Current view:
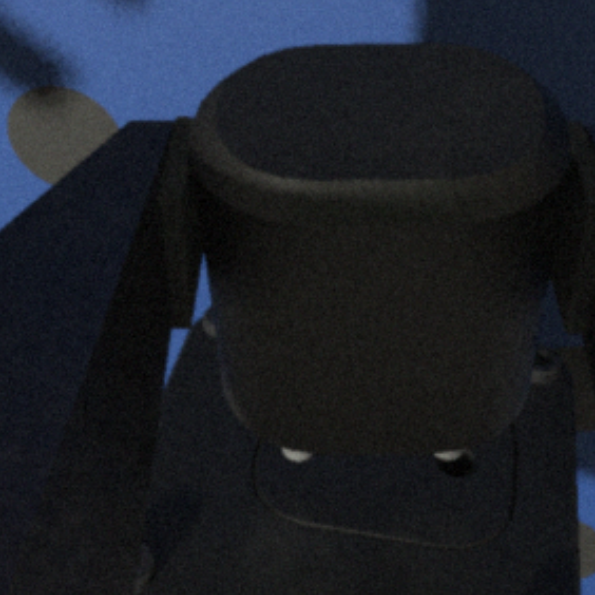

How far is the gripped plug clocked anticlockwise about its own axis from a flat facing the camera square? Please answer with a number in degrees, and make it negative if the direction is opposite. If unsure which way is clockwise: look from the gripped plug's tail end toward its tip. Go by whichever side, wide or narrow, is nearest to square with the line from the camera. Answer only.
3

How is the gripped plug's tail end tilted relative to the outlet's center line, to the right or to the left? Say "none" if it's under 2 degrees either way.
none

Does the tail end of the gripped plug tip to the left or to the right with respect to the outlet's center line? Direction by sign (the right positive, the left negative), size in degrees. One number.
-1

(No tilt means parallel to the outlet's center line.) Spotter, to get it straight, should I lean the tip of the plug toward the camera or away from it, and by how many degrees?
Toward the camera, 8°

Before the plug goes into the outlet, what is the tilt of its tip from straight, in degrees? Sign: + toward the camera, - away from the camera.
-8°

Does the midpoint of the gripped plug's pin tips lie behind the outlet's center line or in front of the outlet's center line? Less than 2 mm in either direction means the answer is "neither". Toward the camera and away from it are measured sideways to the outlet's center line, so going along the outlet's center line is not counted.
In front

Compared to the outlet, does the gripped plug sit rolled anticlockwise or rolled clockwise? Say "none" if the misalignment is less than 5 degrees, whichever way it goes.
Anticlockwise

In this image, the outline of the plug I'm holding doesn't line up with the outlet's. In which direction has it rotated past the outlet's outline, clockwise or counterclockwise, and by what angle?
Counterclockwise, 10°.
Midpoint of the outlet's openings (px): (386, 450)
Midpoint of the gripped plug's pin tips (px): (373, 447)
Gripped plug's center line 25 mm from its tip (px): (375, 320)
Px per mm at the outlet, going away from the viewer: 5.8
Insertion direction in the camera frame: [-0.01, 0.84, 0.54]
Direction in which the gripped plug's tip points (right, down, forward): [0.02, 0.76, 0.65]
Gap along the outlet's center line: 7 mm
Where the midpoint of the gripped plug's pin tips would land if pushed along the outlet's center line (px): (370, 483)
